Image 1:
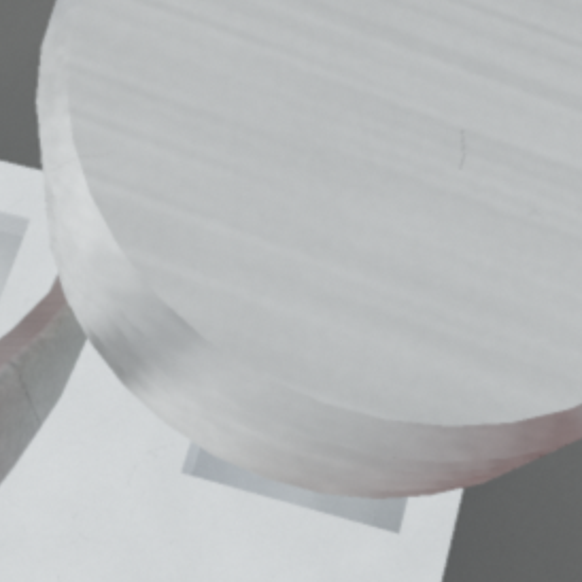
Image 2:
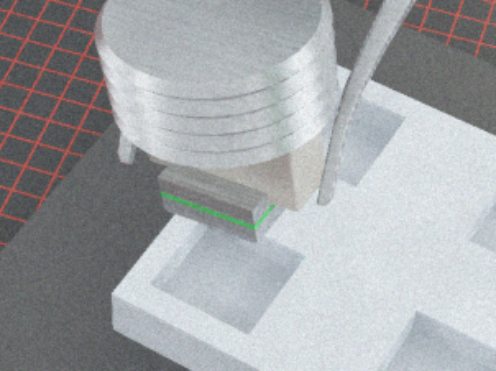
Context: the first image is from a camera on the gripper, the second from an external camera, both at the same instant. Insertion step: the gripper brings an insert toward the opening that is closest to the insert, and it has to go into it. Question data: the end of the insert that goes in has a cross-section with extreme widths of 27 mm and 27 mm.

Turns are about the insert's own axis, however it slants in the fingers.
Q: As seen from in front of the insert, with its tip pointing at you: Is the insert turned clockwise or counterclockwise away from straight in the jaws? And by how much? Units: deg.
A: Counterclockwise, 19 degrees

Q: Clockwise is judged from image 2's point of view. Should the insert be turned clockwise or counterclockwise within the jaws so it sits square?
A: Counterclockwise

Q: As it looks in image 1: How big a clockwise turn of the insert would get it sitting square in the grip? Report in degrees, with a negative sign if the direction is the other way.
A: -19

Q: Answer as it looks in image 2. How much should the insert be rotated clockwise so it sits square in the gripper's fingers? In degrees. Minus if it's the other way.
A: -19
